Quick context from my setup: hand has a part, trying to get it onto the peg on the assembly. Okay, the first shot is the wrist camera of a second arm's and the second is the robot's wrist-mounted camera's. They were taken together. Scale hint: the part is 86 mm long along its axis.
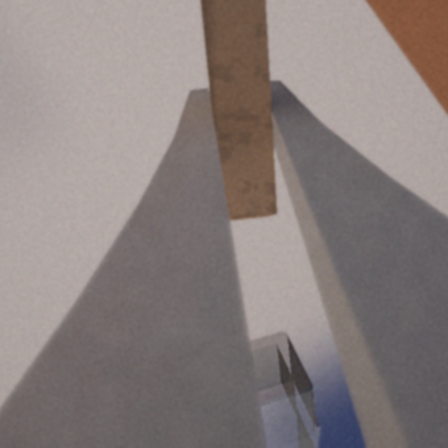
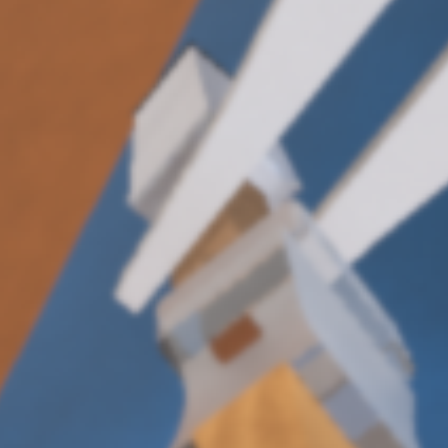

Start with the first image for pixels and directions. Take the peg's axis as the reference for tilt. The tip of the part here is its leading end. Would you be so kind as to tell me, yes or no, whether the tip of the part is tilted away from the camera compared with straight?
No

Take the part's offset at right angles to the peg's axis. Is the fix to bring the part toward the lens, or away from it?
Away from the lens, 2.8 mm.

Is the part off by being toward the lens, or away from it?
Toward the lens, 2.8 mm.

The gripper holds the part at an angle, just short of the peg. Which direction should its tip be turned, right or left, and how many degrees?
Right, 2 degrees

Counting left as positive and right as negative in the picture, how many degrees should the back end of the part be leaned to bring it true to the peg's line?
2°

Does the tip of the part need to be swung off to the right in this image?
Yes.
